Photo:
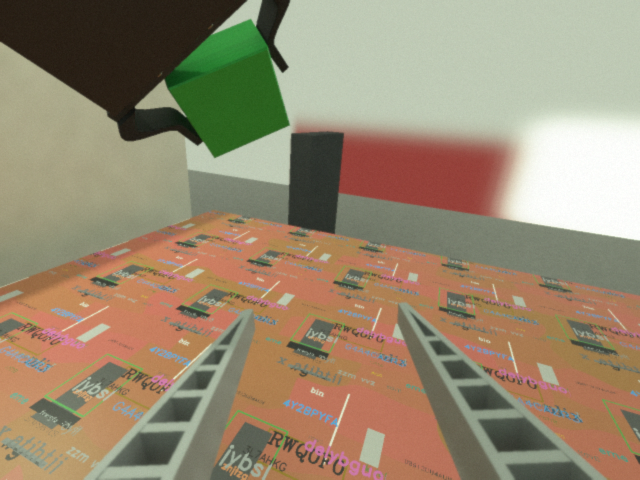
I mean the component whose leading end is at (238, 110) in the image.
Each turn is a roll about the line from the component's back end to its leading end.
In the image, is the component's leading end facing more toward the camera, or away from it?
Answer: Toward

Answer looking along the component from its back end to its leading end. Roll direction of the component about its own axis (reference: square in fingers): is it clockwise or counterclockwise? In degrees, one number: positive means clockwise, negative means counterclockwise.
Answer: -17

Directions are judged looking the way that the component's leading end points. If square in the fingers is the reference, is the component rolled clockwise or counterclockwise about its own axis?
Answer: Counterclockwise

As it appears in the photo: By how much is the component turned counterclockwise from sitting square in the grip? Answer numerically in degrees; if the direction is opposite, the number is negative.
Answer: -17

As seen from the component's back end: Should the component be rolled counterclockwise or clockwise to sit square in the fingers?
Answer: Clockwise
